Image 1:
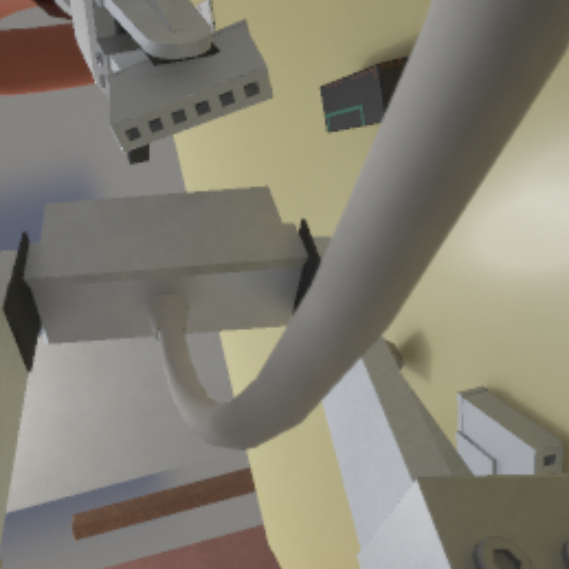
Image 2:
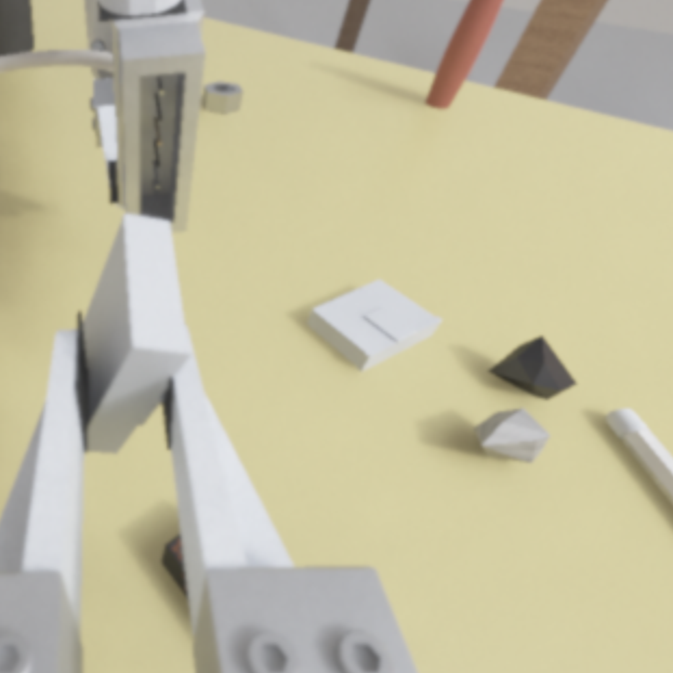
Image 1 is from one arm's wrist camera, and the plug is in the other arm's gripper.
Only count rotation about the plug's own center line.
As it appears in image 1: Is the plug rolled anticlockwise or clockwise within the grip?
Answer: anticlockwise

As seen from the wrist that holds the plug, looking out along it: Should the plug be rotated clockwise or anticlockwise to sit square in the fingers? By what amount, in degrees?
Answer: 18° anticlockwise

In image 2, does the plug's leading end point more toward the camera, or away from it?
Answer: away

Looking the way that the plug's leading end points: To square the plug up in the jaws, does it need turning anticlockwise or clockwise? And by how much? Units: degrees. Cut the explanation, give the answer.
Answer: 18° anticlockwise
